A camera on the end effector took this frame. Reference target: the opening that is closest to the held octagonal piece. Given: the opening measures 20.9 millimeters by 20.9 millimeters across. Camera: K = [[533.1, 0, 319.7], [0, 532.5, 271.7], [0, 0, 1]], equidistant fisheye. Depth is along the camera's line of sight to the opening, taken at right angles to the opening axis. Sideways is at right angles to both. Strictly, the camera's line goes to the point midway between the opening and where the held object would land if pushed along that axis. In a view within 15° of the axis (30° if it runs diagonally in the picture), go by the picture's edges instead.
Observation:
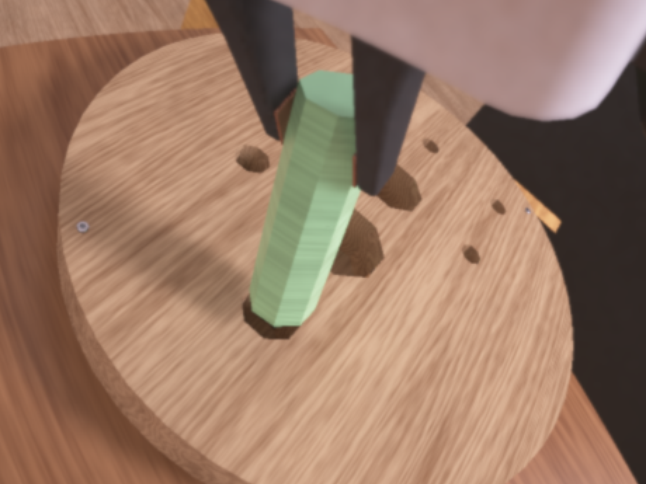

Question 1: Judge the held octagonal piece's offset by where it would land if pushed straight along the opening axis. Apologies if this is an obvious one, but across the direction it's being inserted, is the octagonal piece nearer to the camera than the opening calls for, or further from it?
nearer
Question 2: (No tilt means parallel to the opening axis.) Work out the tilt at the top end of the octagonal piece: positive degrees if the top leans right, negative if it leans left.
-13°
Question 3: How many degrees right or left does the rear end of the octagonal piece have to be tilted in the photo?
13° right.
